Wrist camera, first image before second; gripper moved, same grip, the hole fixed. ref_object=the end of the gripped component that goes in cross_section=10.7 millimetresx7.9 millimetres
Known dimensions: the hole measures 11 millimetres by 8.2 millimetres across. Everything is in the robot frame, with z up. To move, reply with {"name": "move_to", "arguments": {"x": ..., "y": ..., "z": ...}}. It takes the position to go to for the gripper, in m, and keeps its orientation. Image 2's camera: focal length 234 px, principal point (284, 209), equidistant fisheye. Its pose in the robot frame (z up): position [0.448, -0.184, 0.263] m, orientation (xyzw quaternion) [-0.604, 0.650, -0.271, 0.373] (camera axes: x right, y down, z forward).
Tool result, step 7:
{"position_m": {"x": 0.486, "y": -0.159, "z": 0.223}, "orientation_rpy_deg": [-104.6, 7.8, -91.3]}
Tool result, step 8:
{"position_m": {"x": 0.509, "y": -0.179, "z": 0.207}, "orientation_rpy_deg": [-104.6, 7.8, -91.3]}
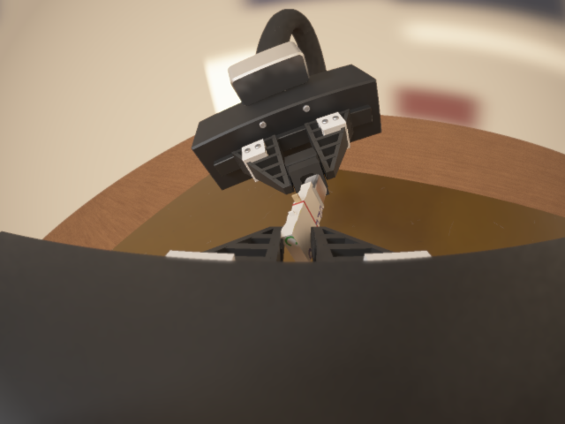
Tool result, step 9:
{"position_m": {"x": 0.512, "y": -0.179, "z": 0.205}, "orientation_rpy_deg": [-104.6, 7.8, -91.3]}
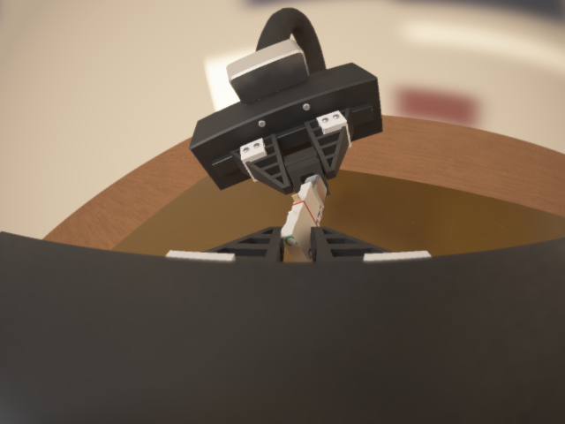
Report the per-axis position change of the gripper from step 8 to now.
{"x": 0.003, "y": 0.000, "z": -0.002}

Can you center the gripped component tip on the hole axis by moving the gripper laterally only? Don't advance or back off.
{"name": "move_to", "arguments": {"x": 0.511, "y": -0.176, "z": 0.203}}

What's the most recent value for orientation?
[-104.6, 7.8, -91.3]
